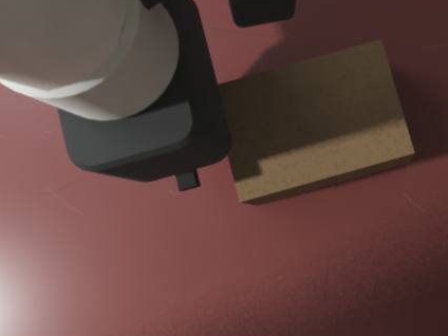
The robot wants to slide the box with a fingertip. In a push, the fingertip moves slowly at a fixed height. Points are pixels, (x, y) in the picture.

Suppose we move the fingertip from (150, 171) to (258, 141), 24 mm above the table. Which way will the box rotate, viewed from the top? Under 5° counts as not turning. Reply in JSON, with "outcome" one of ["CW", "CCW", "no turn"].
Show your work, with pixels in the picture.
In the picture, it goes mostly right.
The center of mass is at (315, 126).
The push's line passes through the center of mass.
Pushing right, through the center of mass, slides it with almost no turn.
Answer: {"outcome": "no turn"}
